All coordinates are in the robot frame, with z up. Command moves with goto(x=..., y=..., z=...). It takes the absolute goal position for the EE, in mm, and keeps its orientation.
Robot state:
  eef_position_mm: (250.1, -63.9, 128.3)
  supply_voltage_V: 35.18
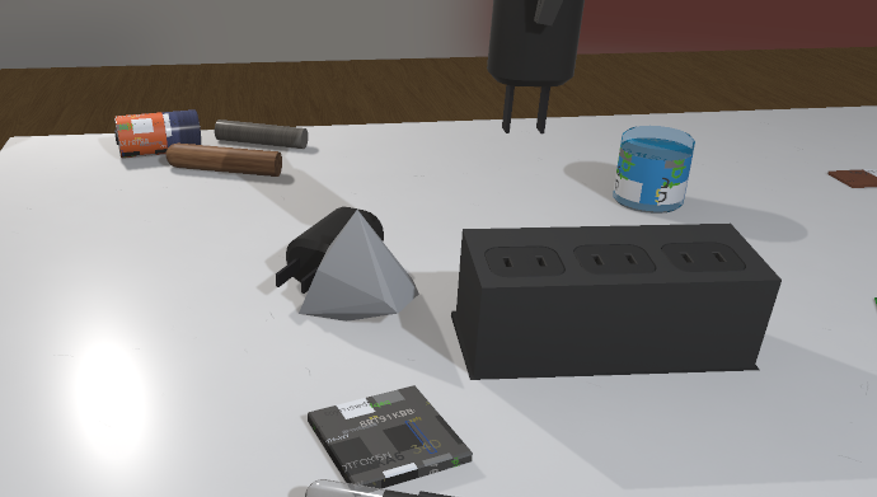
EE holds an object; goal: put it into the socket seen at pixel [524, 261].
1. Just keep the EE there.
goto(x=250.1, y=-63.9, z=128.3)
